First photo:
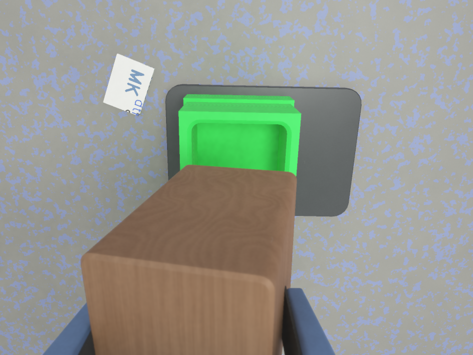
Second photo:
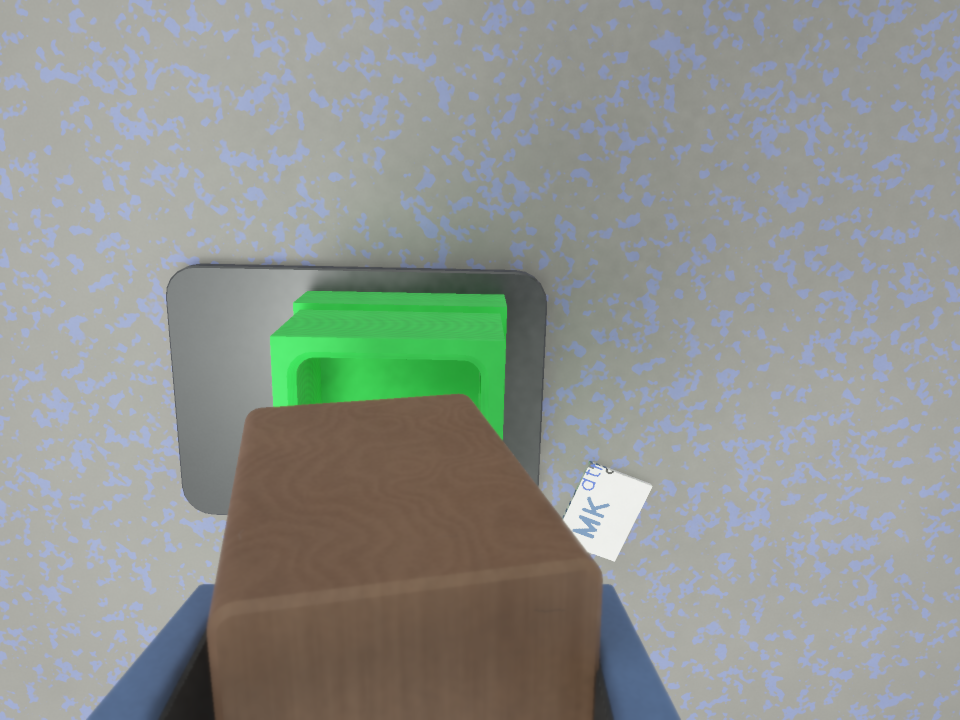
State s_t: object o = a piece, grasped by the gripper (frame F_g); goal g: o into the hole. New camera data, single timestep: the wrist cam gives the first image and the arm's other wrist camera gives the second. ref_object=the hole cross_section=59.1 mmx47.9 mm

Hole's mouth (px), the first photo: (238, 181)
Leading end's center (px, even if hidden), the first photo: (238, 232)
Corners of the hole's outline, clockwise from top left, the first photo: (190, 123), (288, 125), (280, 233), (192, 231)
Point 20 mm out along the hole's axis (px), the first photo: (238, 195)
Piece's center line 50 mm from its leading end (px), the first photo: (200, 315)
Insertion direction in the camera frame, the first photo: [0.00, -0.32, 0.95]
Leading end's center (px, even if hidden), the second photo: (367, 528)
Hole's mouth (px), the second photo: (388, 468)
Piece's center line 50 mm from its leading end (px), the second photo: (400, 690)
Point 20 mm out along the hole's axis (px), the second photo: (379, 502)
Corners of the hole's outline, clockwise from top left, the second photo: (293, 359), (481, 362), (476, 569), (302, 566)
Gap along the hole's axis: 44.7 mm
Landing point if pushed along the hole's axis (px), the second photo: (390, 446)
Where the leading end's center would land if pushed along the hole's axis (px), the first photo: (237, 192)
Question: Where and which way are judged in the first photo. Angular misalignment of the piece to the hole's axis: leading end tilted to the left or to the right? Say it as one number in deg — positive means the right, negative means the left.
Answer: 13
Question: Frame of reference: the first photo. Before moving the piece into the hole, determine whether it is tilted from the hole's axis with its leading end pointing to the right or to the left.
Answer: Right
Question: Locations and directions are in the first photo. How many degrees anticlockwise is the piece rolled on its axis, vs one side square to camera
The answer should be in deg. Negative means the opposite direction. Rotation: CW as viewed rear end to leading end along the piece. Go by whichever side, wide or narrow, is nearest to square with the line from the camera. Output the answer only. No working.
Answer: 21
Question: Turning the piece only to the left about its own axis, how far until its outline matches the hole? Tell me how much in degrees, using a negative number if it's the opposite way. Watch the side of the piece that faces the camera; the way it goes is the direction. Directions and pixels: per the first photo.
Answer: -1
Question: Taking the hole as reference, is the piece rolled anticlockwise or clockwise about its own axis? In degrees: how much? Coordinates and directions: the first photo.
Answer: Anticlockwise, 1°
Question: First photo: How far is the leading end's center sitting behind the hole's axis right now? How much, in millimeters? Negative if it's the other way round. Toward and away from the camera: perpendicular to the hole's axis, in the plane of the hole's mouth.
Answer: 6.1
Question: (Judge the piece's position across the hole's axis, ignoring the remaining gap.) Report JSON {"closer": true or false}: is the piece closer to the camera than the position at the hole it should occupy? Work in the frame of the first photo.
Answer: {"closer": false}
